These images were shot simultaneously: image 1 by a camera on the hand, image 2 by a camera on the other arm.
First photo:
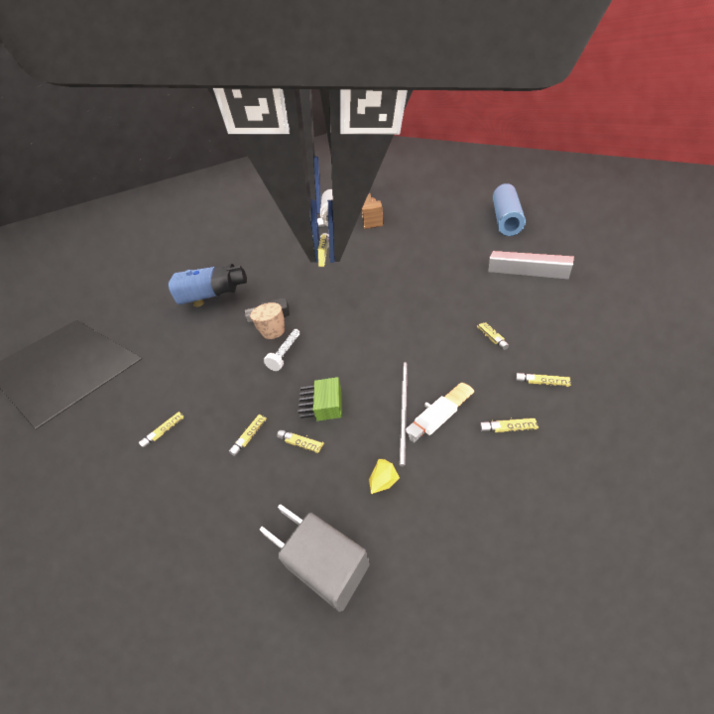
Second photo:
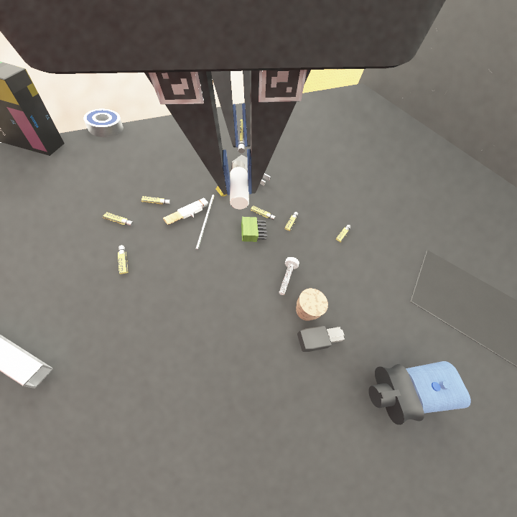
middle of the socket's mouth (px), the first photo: [330, 218]
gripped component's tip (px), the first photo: [325, 238]
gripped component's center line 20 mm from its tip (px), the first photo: [322, 250]
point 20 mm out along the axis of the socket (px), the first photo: [330, 232]
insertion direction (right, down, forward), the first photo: [-0.04, -0.64, 0.77]
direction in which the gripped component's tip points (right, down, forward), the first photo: [-0.02, -0.55, 0.83]
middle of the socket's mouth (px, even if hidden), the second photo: [238, 165]
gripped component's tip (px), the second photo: [241, 150]
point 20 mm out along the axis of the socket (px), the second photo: [238, 148]
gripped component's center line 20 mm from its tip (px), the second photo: [241, 132]
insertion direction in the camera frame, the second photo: [0.06, 0.85, -0.52]
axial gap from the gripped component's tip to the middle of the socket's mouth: 20.4 mm
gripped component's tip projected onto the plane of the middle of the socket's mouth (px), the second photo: [242, 168]
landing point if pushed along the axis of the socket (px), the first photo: [326, 223]

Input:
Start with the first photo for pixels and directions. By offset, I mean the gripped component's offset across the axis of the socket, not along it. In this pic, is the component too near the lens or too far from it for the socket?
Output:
Too far

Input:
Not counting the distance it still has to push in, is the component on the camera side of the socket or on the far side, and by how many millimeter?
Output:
On the far side, 2.8 mm.

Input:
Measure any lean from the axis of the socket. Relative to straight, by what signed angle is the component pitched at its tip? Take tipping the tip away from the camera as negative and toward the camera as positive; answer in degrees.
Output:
-6.1°

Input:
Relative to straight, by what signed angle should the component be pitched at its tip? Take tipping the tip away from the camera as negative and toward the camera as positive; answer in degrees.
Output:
+6.1°

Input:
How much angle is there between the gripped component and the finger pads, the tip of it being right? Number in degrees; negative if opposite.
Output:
2.9

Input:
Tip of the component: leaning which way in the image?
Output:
Right

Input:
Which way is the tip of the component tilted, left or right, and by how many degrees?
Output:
Right, 2.2 degrees
